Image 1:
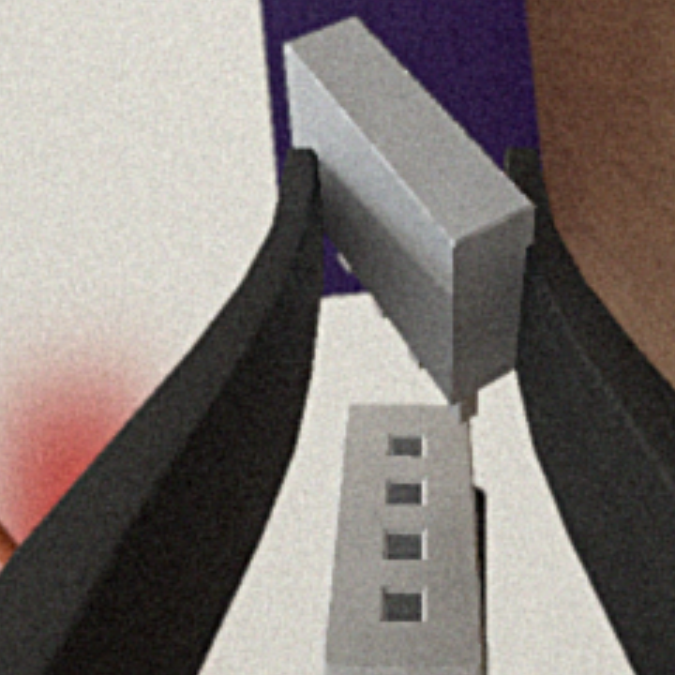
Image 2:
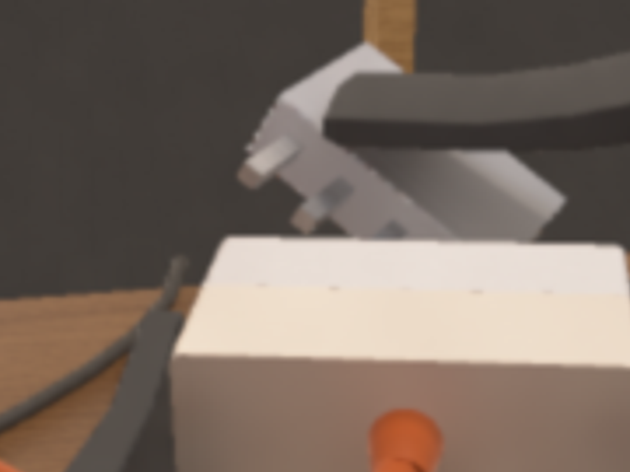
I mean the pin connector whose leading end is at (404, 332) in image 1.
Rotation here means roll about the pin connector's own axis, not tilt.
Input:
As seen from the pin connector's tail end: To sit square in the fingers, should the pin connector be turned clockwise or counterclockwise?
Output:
Clockwise

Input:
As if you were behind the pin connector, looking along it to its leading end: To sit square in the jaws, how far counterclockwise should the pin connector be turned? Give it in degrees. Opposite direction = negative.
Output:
-31.8

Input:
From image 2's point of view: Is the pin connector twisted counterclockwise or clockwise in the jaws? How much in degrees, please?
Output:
31.8° clockwise
